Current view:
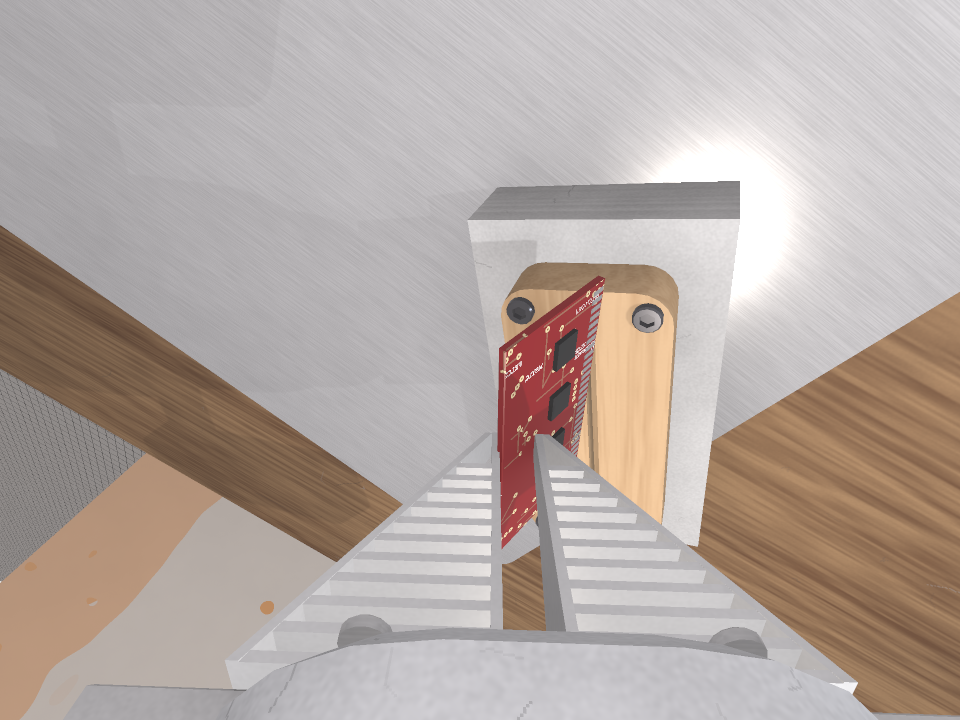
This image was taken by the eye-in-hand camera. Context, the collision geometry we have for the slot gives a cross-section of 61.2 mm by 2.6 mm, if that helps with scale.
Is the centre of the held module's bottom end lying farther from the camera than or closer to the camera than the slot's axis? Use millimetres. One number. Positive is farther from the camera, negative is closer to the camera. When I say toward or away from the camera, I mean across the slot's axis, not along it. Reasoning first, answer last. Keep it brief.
Leading end at (585, 387), slot at (592, 415)
Gap along the axis ≈ 6.8 mm
Pushed straight in, it lands at (590, 370)
Its miss has a component of 43.1 px closer to the camera
Scale that way ≈ 3.0 px/mm
Offset = 43.1 / 3.0 = 14.4 mm
Final answer: -14.4
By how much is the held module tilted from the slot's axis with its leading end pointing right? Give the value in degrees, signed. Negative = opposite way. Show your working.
Leading end at (585, 387)
30 mm back along its center line: (503, 462)
If it were straight, that would be at (553, 482)
The difference has a component of 54.8 px left
At about 5.07 px/mm, that's 54.8 / 5.07 = 10.8 mm
Its back end leans asin(10.8 / 30) = 21° that way, so its leading end points right
Final answer: 21
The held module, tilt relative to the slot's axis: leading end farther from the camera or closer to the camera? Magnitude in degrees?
closer, 4°
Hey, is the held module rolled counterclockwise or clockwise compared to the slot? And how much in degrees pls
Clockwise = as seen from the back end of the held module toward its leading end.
clockwise, 9°
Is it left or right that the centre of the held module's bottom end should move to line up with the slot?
right
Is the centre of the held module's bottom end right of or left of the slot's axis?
left
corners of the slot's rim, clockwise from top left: (582, 314), (594, 315), (599, 495), (590, 494)
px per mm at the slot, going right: 4.0
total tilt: 21°
